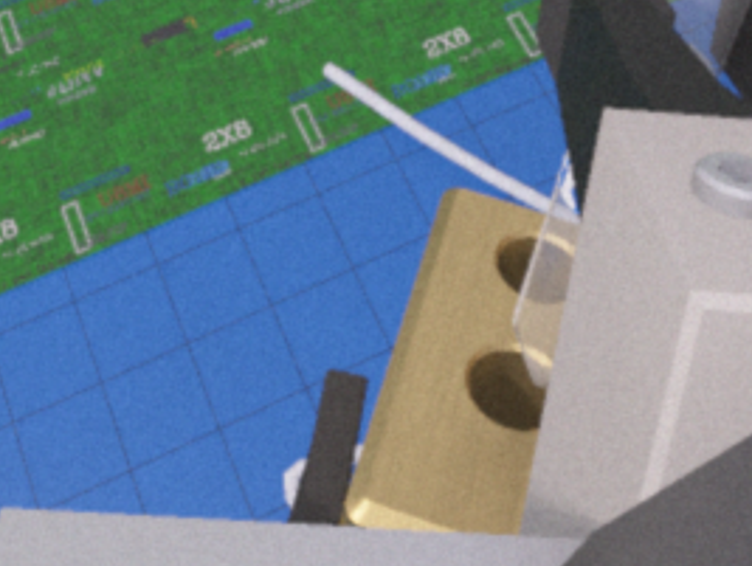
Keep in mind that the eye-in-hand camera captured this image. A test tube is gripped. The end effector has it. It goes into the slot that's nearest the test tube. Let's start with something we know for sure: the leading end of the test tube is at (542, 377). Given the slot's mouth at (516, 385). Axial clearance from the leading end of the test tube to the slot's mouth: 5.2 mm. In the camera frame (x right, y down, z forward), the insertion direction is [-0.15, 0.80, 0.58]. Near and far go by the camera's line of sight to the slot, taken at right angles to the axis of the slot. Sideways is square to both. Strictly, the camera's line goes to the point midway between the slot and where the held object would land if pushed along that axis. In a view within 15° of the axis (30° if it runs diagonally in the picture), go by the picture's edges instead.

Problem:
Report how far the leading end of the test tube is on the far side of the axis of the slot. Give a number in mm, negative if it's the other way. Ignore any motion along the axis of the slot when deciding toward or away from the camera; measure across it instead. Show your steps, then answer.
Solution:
Tip at (542, 377), slot at (516, 385)
Gap along the axis ≈ 5.2 mm
Pushed straight in, it lands at (533, 400)
Its miss has a component of 6.6 px to the near side
Scale that way ≈ 5.81 px/mm
Offset = 6.6 / 5.81 = 1.1 mm
=> -1.1
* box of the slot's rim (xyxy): [469, 346, 562, 427]
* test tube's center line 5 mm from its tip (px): (550, 355)
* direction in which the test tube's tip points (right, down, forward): [-0.11, 0.76, 0.64]
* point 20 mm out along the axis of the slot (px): (551, 290)
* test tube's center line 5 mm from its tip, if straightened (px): (551, 353)
